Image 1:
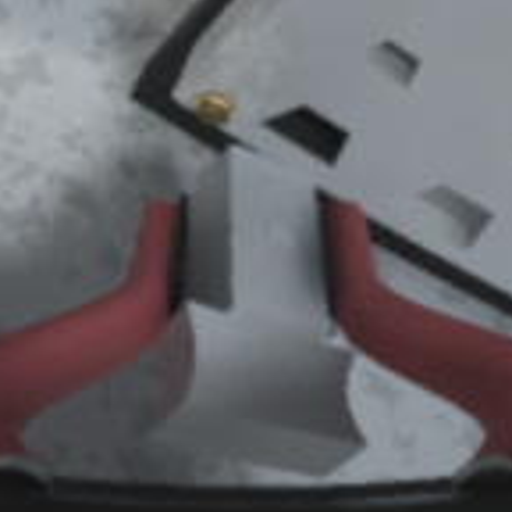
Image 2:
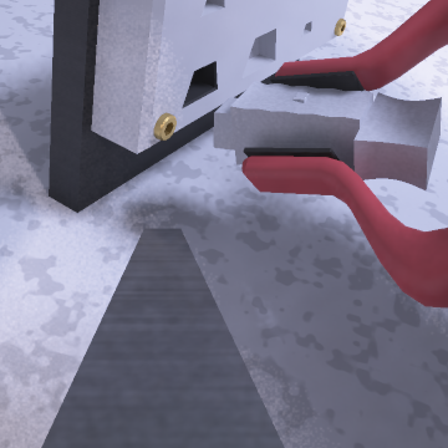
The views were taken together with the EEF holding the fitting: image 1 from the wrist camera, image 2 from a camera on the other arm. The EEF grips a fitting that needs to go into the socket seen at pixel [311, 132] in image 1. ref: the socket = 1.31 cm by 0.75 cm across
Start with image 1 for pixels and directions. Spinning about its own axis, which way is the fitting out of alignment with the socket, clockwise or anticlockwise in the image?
It's out anticlockwise.

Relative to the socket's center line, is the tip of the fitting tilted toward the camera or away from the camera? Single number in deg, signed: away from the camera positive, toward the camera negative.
+10.1

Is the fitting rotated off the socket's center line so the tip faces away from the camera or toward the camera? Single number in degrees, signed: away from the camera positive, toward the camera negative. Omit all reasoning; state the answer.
+10.1

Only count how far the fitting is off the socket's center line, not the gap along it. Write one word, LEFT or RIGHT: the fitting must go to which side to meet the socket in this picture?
RIGHT

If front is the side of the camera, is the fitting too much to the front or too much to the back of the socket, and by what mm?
Too much to the front, 1 mm.

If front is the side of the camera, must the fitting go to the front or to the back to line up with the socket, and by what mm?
To the back, 1 mm.

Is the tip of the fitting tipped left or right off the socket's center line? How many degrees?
13.5° left
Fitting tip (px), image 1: (248, 169)
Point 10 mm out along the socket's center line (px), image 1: (299, 183)
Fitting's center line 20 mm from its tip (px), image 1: (252, 277)
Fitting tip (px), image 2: (223, 119)
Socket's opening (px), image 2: (202, 82)
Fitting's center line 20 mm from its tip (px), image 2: (313, 128)
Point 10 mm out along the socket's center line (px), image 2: (239, 98)
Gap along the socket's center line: 11 mm
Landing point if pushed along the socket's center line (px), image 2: (183, 101)
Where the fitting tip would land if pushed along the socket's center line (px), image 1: (264, 116)

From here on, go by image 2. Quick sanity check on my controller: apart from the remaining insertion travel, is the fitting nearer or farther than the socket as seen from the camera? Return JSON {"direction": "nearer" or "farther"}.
{"direction": "nearer"}

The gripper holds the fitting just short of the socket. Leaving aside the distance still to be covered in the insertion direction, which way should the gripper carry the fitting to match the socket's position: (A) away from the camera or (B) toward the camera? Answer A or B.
A
